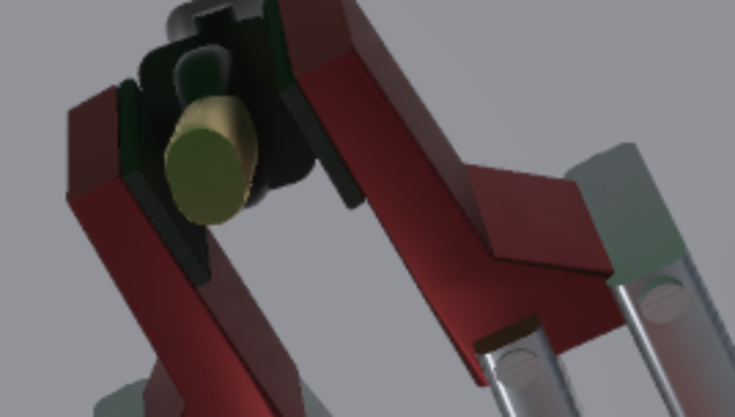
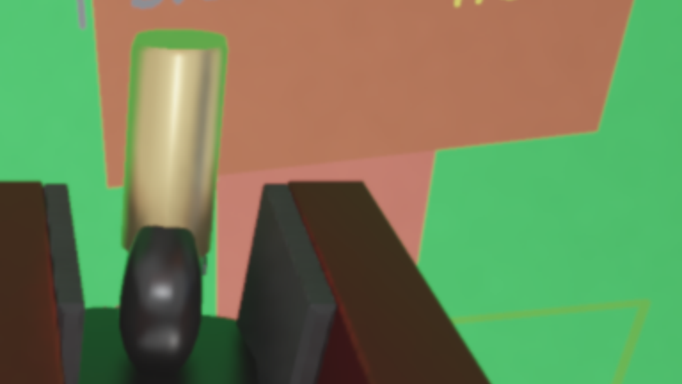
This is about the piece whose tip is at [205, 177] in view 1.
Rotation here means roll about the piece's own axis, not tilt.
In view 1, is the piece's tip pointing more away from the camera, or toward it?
toward
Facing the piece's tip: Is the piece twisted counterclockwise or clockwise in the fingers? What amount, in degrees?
clockwise, 12°
